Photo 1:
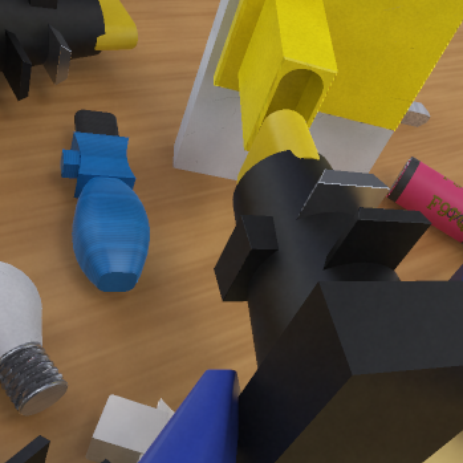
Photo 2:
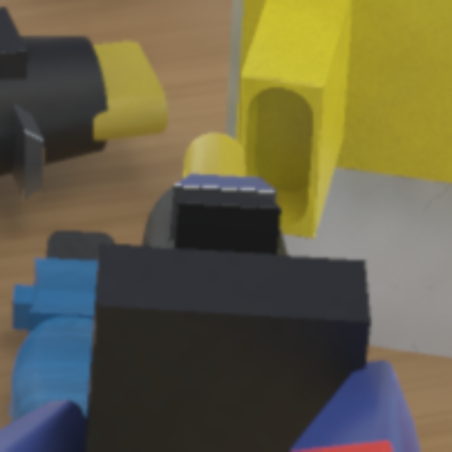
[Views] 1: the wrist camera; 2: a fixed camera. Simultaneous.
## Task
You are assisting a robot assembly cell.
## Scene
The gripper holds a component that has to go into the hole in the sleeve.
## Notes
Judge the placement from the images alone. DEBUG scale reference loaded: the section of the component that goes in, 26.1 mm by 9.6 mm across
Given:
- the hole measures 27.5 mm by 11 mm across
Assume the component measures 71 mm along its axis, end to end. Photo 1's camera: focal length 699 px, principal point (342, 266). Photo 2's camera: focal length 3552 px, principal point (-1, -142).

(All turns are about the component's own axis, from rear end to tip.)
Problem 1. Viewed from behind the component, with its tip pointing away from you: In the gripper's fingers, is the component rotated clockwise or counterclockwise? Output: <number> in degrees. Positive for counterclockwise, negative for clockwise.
-27
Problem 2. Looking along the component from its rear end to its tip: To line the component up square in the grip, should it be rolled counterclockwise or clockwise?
counterclockwise
